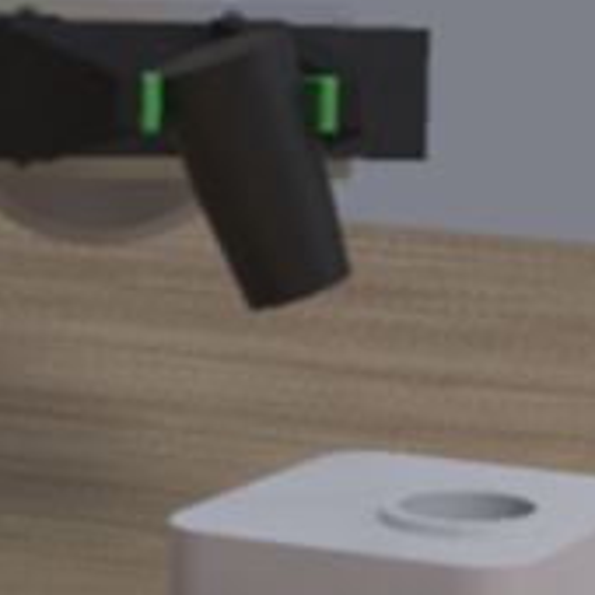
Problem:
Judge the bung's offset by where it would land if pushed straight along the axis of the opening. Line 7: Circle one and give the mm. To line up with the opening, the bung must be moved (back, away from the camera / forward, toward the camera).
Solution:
Forward, toward the camera, 16 mm
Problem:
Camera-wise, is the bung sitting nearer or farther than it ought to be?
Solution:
farther
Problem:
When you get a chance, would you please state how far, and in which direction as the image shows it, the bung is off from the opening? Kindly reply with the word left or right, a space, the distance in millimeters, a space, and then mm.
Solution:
left 24 mm
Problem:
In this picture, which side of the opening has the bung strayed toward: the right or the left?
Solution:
It has strayed toward the left.
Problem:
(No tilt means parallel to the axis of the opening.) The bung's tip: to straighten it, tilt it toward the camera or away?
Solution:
Toward, by 4°.
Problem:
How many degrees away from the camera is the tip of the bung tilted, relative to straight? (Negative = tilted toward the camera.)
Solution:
4°
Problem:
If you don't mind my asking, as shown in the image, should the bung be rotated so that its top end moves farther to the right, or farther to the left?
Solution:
Its top end should move 21° farther to the right.
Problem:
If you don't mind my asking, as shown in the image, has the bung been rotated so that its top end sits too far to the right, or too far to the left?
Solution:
Its top end sits 21° too far to the left.
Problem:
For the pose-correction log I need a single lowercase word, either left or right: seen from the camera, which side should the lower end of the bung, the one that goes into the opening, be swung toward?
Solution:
left
